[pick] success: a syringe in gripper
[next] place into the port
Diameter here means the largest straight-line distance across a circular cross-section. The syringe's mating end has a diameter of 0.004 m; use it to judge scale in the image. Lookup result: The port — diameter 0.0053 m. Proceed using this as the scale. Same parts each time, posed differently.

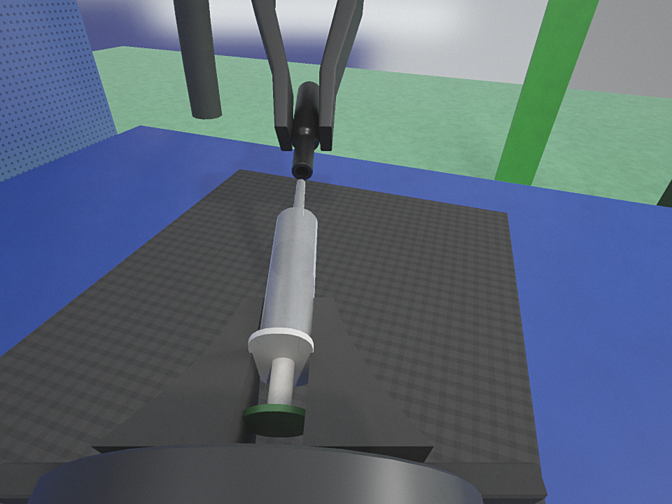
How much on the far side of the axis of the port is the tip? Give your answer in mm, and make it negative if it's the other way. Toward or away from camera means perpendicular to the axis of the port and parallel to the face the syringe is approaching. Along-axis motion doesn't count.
0
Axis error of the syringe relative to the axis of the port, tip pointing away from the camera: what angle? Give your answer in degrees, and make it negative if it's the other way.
0

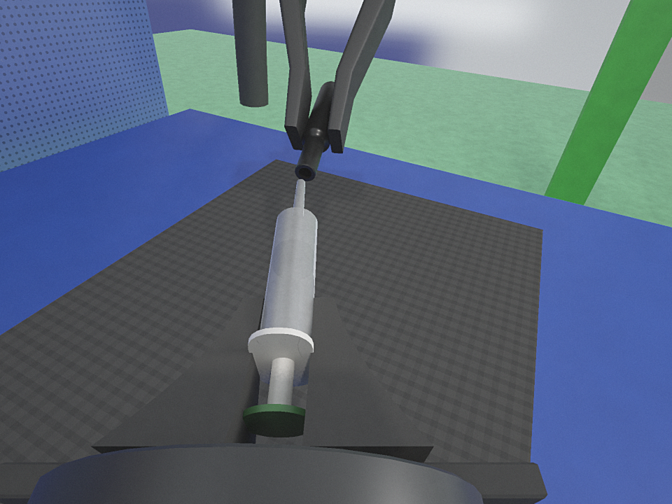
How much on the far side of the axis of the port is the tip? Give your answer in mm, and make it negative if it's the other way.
-1
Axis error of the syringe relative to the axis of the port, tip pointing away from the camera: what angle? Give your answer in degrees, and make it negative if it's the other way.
4
